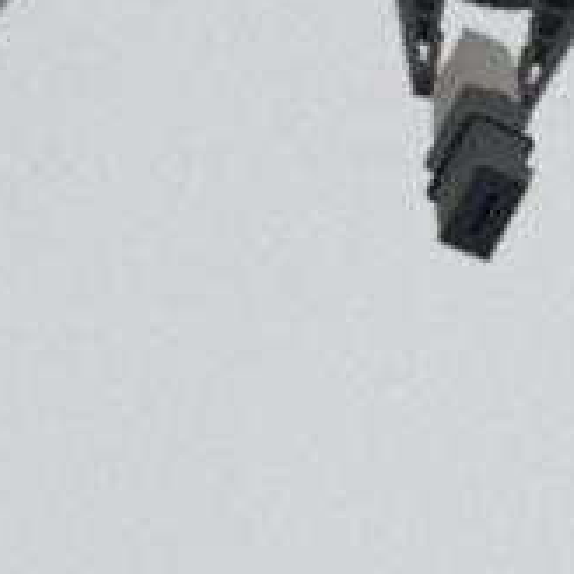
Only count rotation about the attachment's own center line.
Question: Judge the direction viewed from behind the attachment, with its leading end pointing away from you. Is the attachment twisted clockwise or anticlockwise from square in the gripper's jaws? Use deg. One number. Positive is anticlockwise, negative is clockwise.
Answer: 15
